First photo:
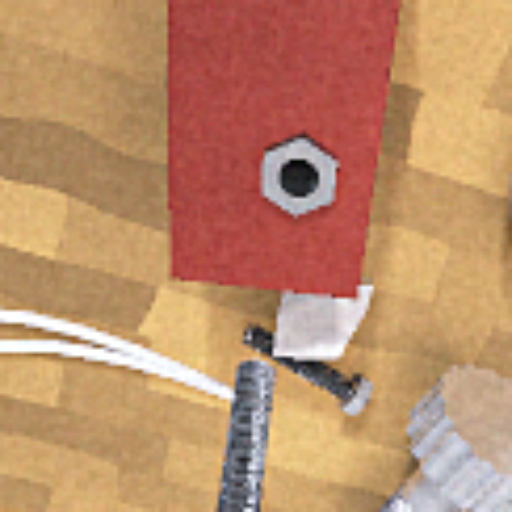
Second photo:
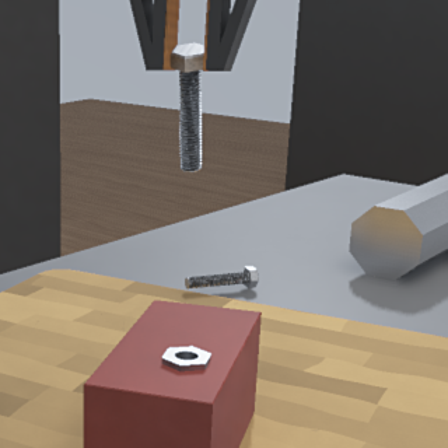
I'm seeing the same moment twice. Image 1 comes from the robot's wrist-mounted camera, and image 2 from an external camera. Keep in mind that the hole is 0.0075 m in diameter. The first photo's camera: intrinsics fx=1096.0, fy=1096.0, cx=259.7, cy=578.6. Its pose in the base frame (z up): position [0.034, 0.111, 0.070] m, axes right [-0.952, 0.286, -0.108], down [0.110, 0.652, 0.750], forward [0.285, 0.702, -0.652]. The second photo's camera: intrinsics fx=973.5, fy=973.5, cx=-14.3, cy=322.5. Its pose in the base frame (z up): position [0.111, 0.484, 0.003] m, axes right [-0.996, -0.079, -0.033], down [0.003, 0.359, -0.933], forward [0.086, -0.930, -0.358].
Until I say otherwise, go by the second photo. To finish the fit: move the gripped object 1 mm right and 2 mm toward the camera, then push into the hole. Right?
Not yet. Tilt the gripped object's tail end 3° right and 15° away from the camera, pivoting on its leading end. Then make that move, and slide it straight in.
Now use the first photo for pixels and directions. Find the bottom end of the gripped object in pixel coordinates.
(256, 370)
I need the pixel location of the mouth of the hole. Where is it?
(298, 178)
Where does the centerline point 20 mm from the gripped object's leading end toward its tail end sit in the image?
(241, 488)
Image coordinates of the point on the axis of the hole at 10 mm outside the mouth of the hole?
(293, 207)
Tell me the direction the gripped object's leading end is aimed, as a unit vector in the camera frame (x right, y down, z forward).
[0.10, -0.90, 0.43]
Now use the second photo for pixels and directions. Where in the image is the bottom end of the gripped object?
(190, 168)
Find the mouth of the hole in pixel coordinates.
(186, 355)
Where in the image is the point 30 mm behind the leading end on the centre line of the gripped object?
(190, 68)
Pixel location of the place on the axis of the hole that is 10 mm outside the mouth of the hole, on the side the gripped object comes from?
(187, 325)
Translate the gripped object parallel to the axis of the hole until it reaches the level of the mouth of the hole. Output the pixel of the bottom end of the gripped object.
(183, 353)
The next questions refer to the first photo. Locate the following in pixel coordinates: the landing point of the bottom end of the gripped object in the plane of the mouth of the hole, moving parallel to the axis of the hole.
(291, 170)
